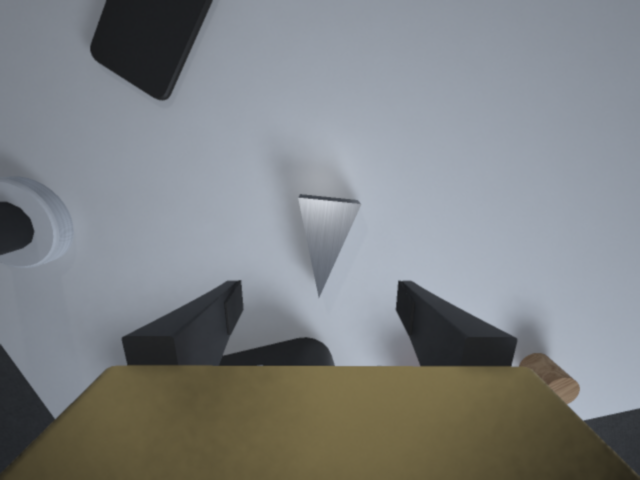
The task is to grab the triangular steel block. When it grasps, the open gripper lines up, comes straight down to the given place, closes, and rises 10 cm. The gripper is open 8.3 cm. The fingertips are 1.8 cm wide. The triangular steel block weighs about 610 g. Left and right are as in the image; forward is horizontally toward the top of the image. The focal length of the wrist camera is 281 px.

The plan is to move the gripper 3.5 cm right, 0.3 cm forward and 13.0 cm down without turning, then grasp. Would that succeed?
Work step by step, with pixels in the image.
Open fingertips: [313, 230] and [398, 230]
Their height above the table: 1.6 cm
Way in: a finger hits the triangular steel block at [311, 241].
Answer: No.

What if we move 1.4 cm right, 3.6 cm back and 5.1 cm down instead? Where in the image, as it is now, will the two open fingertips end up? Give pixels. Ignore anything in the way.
[283, 306] and [394, 306]

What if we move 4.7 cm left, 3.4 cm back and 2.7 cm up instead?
[135, 383] and [307, 384]

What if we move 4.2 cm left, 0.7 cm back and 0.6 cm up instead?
[160, 312] and [318, 313]

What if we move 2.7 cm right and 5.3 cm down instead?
[299, 260] and [415, 260]

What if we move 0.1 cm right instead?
[244, 294] and [397, 295]

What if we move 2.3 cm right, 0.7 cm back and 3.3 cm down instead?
[291, 281] and [417, 281]

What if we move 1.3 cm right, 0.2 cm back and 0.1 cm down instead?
[268, 297] and [420, 297]
